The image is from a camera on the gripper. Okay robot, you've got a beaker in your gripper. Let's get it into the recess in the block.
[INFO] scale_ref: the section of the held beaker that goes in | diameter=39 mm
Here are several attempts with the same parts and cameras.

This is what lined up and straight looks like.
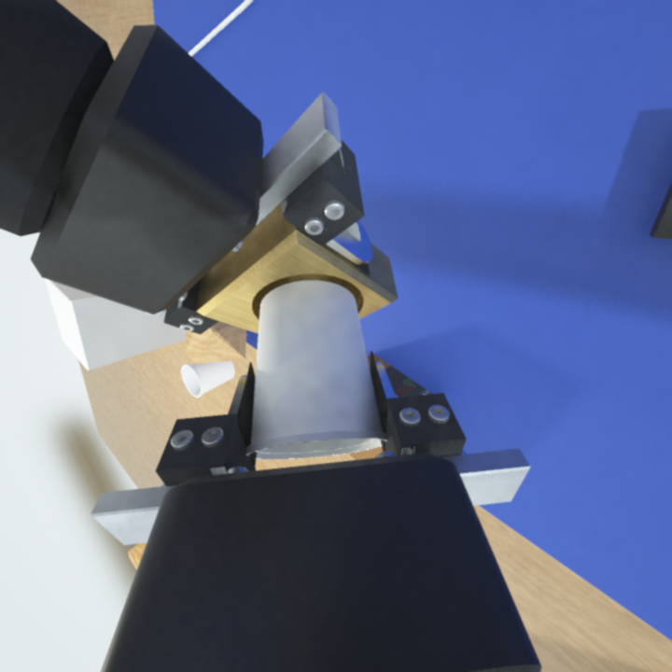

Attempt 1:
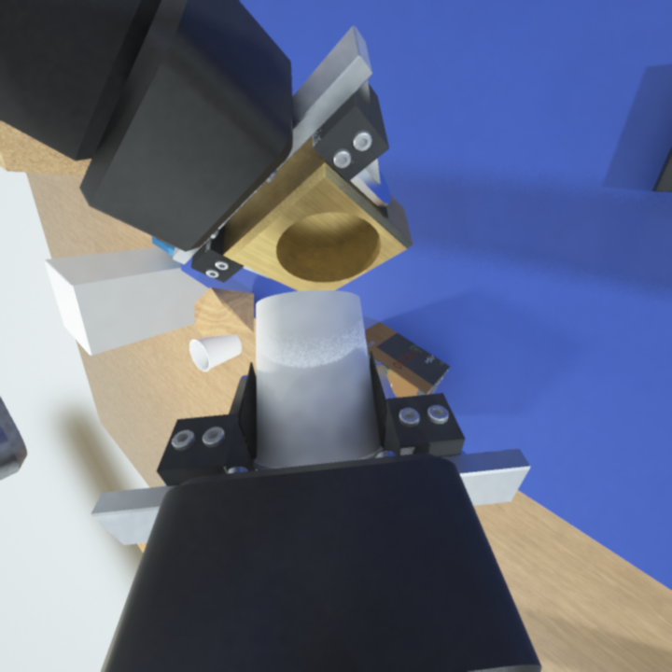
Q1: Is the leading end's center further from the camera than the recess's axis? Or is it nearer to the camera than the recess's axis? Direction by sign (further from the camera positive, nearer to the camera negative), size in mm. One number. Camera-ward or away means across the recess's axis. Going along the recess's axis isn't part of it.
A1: -6.1

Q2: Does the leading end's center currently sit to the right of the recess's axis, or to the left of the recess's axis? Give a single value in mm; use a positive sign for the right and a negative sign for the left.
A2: -10.1

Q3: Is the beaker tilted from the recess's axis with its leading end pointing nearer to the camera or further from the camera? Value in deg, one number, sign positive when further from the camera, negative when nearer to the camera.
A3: -18

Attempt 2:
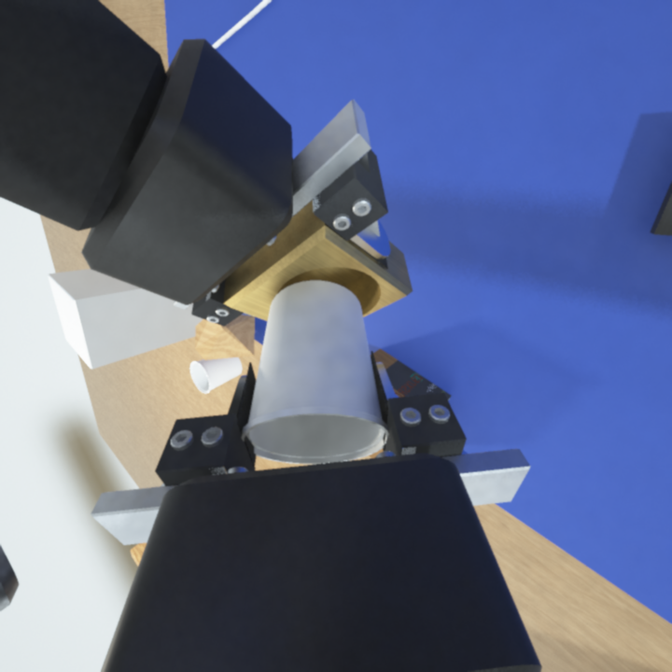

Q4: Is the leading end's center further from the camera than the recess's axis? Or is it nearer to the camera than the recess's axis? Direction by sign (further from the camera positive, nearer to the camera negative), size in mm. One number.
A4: +0.4

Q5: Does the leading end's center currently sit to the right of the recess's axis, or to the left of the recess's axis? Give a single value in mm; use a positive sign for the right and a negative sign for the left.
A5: -6.2

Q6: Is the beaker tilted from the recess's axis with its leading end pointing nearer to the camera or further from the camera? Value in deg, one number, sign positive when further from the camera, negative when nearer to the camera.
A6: +11

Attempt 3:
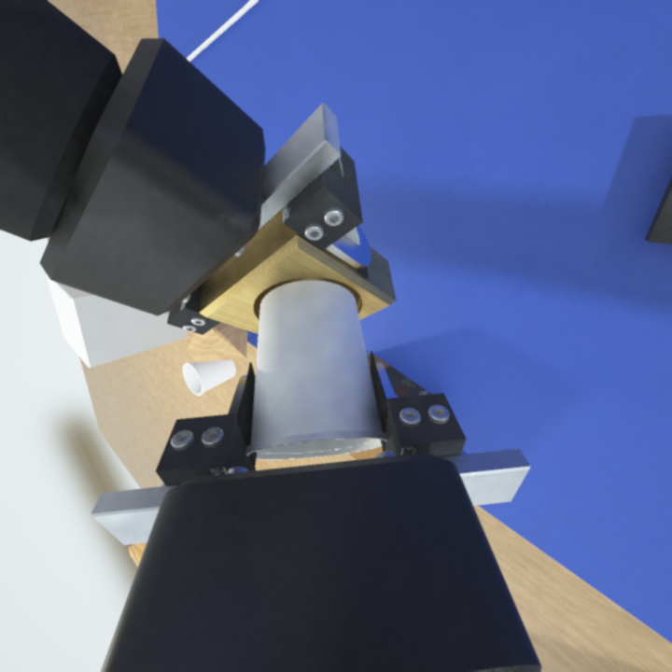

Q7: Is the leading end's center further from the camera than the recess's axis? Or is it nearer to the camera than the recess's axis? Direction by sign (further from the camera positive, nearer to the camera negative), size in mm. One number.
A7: -2.9

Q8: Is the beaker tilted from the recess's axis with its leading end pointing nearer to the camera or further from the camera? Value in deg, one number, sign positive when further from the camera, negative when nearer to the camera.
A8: 0

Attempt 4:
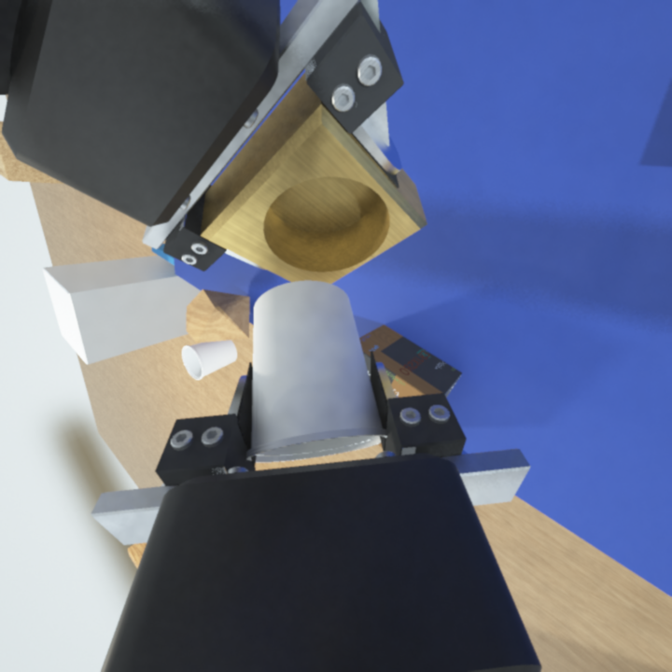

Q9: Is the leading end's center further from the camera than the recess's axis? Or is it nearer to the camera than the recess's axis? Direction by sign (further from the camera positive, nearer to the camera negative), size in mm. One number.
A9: +25.1

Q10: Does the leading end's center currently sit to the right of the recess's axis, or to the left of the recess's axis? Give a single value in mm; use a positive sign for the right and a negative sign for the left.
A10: -11.9

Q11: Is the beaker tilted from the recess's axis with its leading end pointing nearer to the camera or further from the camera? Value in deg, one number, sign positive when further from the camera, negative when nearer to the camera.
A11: 0

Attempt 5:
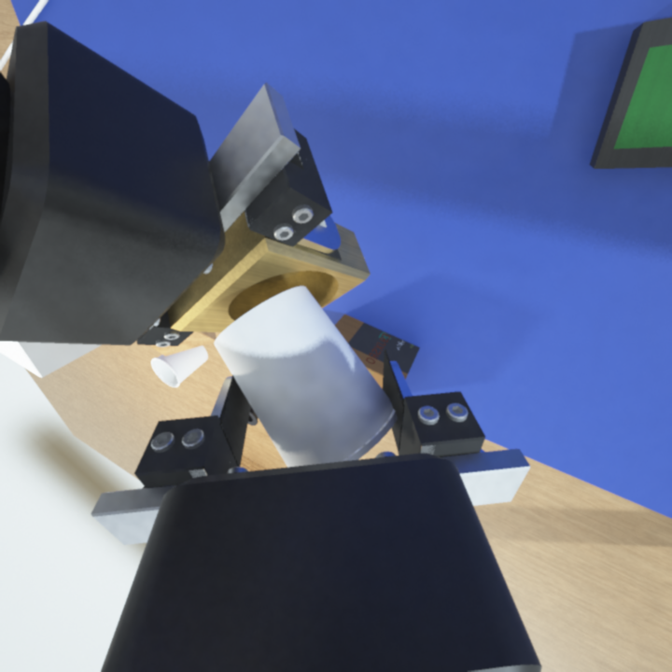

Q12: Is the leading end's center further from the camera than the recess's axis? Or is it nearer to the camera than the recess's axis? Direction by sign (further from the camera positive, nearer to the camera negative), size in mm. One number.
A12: -8.6

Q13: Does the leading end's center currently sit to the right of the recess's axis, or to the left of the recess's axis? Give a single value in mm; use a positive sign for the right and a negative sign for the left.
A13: -10.2

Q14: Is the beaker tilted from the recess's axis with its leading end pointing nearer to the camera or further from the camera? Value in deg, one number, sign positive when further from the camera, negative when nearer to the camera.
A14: -12

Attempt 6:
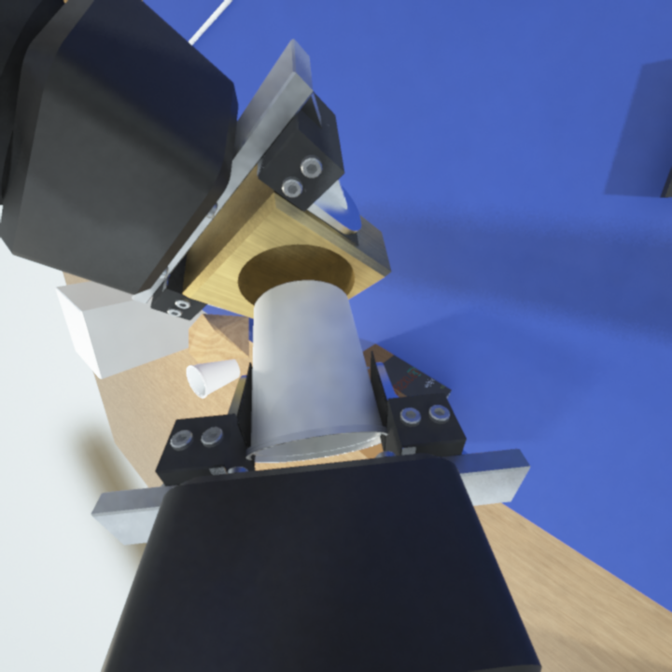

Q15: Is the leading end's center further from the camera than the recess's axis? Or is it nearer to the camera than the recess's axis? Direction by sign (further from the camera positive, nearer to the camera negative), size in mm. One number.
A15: +9.5

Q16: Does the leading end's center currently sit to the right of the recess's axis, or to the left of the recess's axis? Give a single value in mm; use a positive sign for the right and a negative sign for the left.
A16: +1.0

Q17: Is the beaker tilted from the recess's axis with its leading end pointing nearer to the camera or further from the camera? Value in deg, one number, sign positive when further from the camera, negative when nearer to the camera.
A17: +1

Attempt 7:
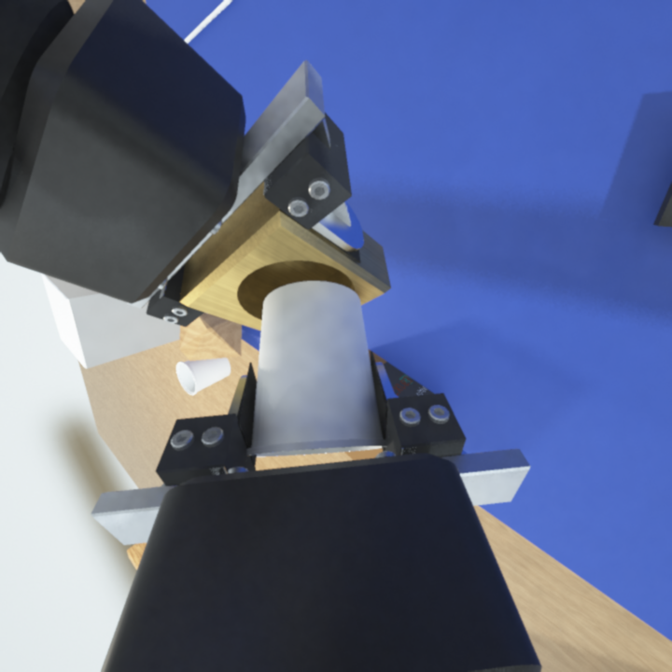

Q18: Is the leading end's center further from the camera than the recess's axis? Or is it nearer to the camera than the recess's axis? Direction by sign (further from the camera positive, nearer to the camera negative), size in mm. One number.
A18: +4.4

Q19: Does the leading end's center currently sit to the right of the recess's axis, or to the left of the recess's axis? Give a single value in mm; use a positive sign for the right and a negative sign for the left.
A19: +5.8

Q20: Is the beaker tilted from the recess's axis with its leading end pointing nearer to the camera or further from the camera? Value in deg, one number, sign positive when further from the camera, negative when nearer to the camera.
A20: -4
